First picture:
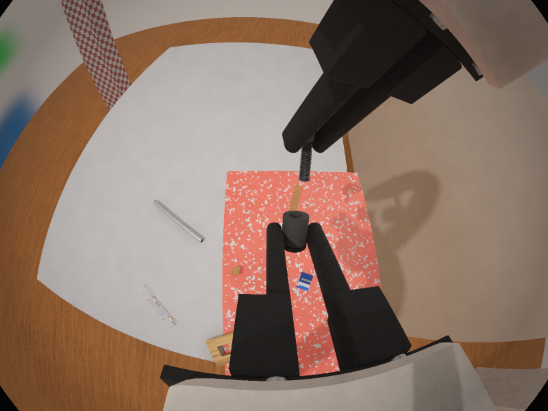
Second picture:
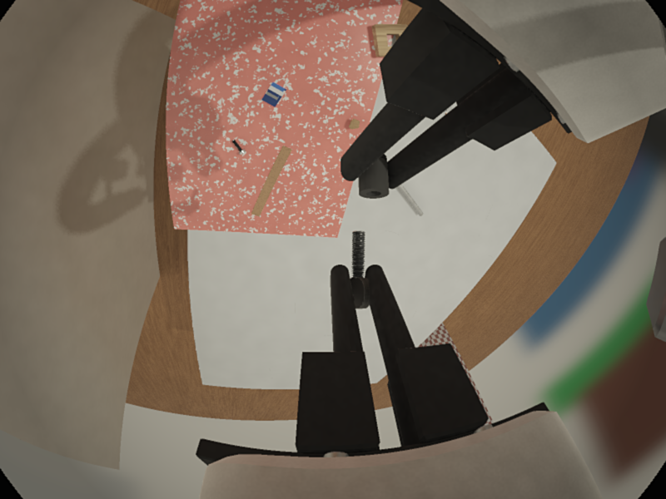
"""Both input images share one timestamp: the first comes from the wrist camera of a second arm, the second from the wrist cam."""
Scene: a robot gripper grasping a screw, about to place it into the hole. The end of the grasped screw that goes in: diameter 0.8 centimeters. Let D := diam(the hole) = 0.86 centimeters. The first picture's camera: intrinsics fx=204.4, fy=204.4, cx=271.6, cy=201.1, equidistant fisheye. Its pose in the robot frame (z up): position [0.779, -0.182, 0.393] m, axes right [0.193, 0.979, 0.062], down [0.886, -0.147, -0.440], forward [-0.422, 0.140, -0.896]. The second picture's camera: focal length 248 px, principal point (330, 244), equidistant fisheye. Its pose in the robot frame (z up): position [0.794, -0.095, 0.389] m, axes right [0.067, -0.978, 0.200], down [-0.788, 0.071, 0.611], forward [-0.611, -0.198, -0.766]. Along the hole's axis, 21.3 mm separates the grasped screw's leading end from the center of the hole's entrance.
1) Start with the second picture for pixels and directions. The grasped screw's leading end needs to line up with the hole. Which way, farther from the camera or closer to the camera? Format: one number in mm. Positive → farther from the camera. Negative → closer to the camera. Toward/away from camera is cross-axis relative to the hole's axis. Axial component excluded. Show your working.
The second picture: leading end at (358, 232), hole at (373, 193)
The first picture: leading end at (303, 180), hole at (296, 215)
Let g be the gap along the axis, d the offset away from the second picture's camera, and s the offset to the right in the second picture
s ≈ -9.2 mm
In the second picture it looks 21.8 mm out along the axis: 0.94 g + 0.34 d + 0.01 s = 21.8
In the first picture it looks 3.9 mm across the axis (right is positive): -0.61 d - 0.8 s = 3.9
Solving: g = 21.2 mm, d = 5.7 mm
Answer: -5.7
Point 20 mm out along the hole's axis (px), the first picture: (297, 185)
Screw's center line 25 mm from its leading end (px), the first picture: (307, 143)
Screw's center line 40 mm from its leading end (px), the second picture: (357, 301)
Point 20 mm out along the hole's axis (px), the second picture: (374, 227)
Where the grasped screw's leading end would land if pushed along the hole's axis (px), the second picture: (358, 197)
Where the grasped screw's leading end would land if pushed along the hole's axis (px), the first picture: (301, 210)

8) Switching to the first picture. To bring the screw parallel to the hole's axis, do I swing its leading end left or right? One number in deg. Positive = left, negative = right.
-2

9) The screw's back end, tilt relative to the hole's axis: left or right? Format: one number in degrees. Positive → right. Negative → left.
2

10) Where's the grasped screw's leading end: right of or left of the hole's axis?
Right

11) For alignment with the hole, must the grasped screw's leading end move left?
Yes
